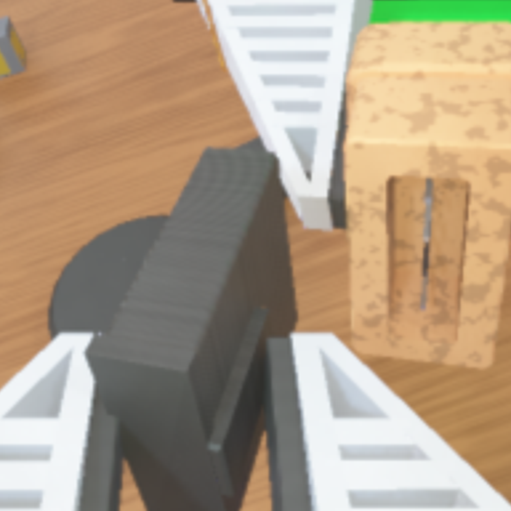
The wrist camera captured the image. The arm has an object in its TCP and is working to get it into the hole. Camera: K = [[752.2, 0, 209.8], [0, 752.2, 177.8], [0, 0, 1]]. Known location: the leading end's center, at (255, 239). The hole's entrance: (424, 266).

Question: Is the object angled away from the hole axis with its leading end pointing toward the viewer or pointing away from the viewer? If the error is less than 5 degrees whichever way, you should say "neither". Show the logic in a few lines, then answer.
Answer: If it were straight, the object would be seen about 46° from end-on
It's seen about 47° from end-on
Its back end leans 47 - 46 = 1° away from the viewer, so its leading end points toward the viewer
Answer: neither
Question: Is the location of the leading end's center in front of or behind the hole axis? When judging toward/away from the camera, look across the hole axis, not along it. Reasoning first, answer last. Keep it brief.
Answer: Leading end at (255, 239), hole at (424, 266)
Gap along the axis ≈ 3.8 mm
Pushed straight in, it lands at (262, 217)
Its miss has a component of 13.7 px toward the viewer
Scale that way ≈ 5.93 px/mm
Offset = 13.7 / 5.93 = 2.3 mm
Answer: In front
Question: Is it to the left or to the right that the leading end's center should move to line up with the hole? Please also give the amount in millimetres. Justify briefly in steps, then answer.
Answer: Leading end at (255, 239), hole at (424, 266)
Gap along the axis ≈ 3.8 mm
Pushed straight in, it lands at (262, 217)
Its miss has a component of 168.8 px to the left
Scale that way ≈ 8.47 px/mm
Offset = 168.8 / 8.47 = 19.9 mm
Answer: Right, 19.9 mm
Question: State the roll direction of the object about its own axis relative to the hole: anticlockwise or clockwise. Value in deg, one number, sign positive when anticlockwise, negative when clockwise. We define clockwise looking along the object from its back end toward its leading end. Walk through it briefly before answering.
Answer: Across its leading end, its midline runs from (221, 235) to (290, 243)
Matched to the hole, that would run from (221, 235) to (290, 243)
So it's rolled about 0°
Answer: 0
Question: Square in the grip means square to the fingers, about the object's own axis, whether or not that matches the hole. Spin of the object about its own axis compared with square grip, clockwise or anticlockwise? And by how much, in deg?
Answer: Anticlockwise, 10 degrees
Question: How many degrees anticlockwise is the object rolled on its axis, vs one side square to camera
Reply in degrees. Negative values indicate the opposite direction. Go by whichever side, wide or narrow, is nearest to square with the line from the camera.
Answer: 22
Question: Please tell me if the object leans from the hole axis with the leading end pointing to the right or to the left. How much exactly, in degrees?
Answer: Right, 3 degrees
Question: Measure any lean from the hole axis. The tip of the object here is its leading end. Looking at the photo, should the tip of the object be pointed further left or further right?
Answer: It should be pointed further left.
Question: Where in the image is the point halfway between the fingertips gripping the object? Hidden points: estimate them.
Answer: (196, 362)
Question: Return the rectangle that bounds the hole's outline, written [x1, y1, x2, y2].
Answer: [386, 174, 471, 344]
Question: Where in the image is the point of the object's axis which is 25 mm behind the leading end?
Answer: (183, 420)
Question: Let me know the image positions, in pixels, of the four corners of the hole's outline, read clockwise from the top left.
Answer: (386, 174), (471, 179), (456, 344), (386, 336)
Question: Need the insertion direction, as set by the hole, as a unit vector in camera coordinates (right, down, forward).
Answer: [0.27, -0.63, 0.73]
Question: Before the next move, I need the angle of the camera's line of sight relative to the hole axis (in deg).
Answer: 45 degrees
